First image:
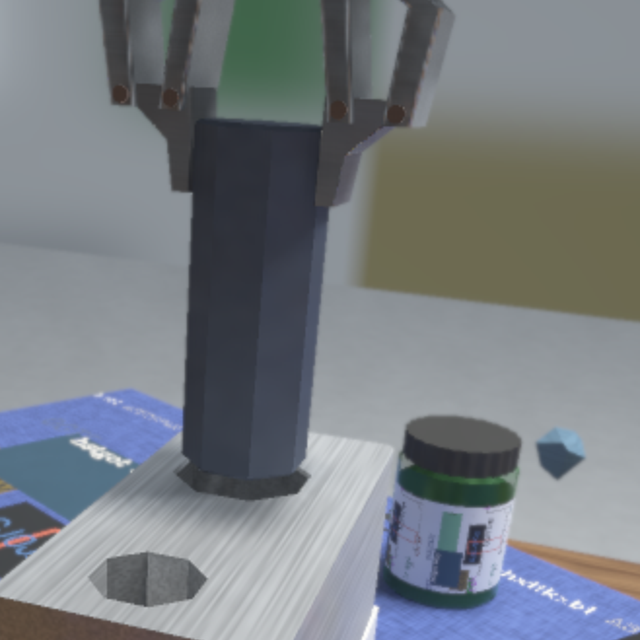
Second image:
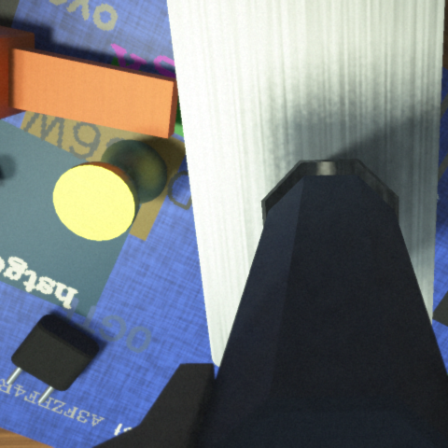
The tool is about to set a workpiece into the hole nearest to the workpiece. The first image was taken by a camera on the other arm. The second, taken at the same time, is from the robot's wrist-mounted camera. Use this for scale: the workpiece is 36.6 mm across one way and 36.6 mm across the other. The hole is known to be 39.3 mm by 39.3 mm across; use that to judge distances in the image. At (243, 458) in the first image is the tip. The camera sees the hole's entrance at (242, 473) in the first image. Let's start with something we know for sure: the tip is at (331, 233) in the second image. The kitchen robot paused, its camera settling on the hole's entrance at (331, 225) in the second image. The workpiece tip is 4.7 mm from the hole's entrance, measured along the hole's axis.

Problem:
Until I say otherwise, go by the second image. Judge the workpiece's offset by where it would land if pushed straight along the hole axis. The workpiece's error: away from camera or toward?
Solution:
Away from the camera.
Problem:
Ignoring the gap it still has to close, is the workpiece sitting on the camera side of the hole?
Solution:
No
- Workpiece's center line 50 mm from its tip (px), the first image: (254, 301)
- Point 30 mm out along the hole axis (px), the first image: (248, 382)
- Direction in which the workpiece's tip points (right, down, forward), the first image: [-0.06, 0.92, 0.39]
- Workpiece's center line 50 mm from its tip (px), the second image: (332, 320)
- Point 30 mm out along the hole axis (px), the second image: (331, 267)
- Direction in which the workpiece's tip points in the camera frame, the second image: [-0.03, -0.35, 0.93]
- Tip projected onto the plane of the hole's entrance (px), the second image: (331, 227)
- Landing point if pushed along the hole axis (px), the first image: (242, 472)
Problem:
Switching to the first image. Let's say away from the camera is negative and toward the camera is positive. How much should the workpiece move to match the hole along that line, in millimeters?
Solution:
+0.8 mm
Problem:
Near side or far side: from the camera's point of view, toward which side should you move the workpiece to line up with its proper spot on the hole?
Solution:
Near side
